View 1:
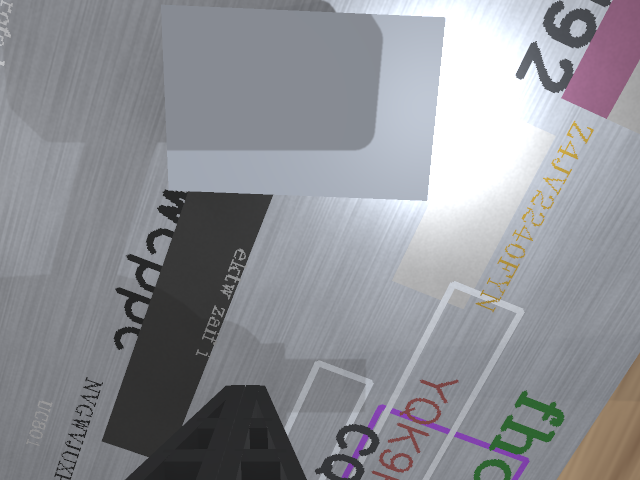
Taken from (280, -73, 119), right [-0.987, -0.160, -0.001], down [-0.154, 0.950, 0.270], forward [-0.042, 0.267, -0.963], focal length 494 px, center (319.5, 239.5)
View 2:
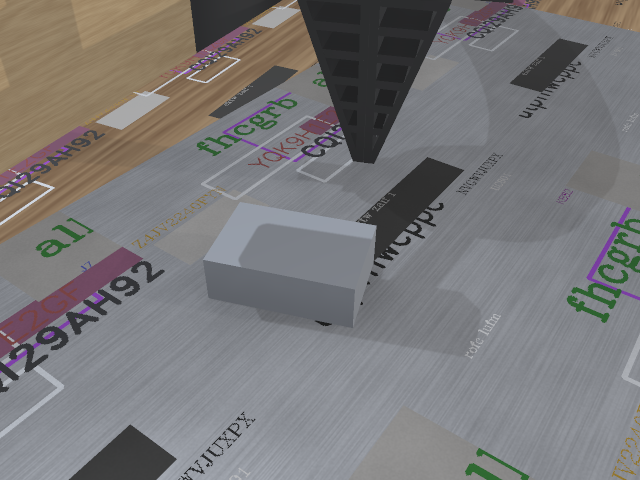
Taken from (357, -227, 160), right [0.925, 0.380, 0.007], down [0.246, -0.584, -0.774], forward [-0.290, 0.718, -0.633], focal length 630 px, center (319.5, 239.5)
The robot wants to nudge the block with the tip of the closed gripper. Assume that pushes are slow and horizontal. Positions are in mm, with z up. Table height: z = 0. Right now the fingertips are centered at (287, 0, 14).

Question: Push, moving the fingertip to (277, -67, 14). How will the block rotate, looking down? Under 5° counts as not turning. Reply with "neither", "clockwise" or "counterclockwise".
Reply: counterclockwise

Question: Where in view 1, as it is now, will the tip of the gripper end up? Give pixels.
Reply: (330, 134)

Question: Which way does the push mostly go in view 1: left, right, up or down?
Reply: up

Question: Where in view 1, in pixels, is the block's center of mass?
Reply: (302, 107)

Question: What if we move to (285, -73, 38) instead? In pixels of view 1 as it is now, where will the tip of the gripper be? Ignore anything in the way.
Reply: (293, 99)

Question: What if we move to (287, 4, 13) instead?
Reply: (245, 417)

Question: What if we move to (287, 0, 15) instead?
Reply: (245, 409)

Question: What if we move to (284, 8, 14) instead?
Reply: (253, 435)
